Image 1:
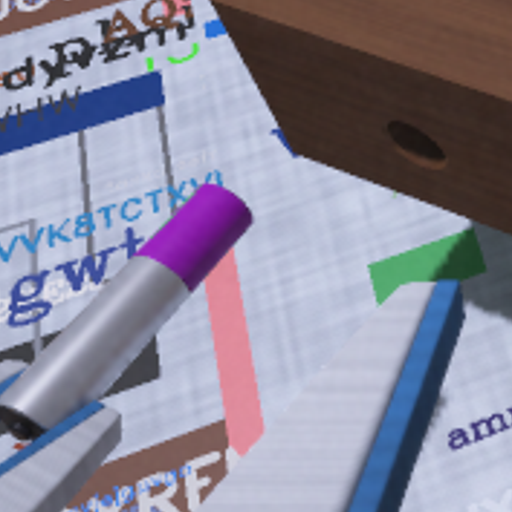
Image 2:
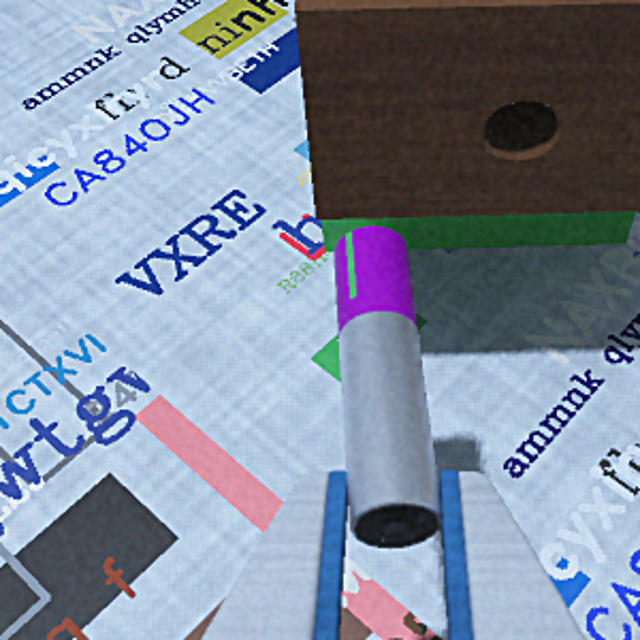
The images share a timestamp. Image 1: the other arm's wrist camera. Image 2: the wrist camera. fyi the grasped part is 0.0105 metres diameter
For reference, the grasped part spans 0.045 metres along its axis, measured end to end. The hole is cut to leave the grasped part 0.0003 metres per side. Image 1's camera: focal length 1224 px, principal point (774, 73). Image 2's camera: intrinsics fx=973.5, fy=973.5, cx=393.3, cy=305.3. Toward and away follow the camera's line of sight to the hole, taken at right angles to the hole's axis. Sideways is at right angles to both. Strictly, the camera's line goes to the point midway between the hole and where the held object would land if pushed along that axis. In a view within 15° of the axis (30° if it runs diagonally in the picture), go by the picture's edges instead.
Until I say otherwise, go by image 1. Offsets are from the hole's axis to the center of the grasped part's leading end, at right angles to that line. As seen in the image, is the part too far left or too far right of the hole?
Too far left
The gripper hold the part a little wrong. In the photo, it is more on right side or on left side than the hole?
Left side
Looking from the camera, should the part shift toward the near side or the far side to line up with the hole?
Near side
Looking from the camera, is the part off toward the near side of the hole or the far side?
Far side
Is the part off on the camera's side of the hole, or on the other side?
the other side
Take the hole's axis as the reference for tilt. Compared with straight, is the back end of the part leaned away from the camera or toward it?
Toward the camera
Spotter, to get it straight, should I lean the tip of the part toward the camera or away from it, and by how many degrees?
Toward the camera, 7°
